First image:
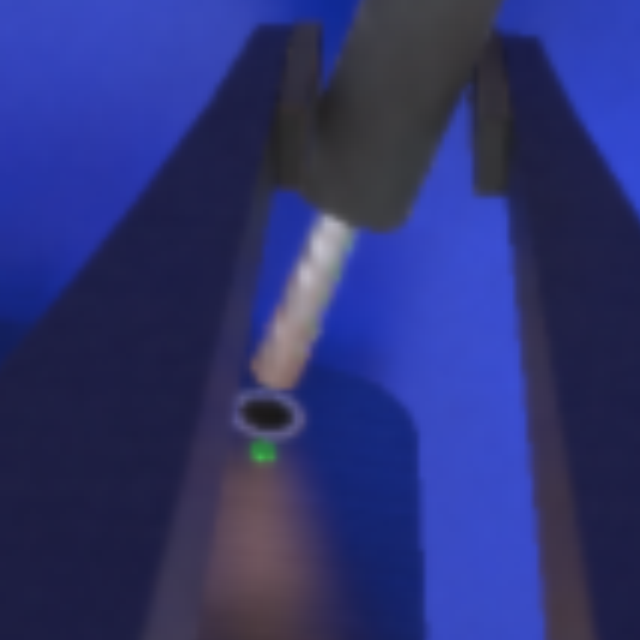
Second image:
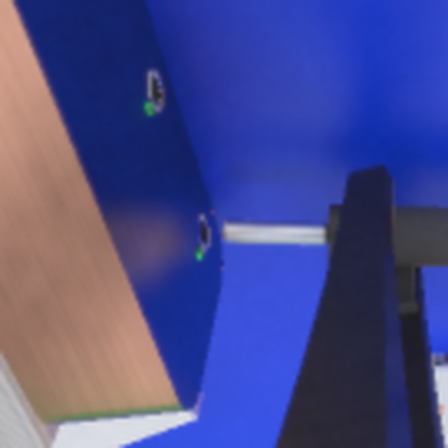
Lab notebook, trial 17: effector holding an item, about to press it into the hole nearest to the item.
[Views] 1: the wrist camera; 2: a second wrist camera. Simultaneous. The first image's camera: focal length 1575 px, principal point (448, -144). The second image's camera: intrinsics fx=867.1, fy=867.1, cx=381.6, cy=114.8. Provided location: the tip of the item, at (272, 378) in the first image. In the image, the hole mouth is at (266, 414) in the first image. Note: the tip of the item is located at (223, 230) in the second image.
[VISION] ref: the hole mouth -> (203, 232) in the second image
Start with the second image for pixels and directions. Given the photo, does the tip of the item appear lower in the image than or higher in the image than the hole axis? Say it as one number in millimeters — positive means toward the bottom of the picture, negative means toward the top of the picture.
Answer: 0
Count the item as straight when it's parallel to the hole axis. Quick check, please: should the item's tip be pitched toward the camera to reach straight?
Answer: No
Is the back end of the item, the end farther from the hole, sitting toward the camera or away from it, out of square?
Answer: Away from it
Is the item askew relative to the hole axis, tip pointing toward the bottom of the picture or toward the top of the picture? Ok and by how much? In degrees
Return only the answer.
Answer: up, 8 deg
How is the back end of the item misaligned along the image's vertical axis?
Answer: Tilted down
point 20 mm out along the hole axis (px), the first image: (307, 203)
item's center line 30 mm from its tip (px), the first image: (404, 66)
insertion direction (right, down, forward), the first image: [-0.19, 0.95, 0.26]
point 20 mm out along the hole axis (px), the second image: (316, 219)
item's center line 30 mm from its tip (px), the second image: (397, 235)
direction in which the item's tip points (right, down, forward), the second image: [-1.00, -0.03, -0.04]
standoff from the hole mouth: 4 mm
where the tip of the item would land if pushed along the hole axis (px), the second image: (202, 233)
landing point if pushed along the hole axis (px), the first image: (264, 416)
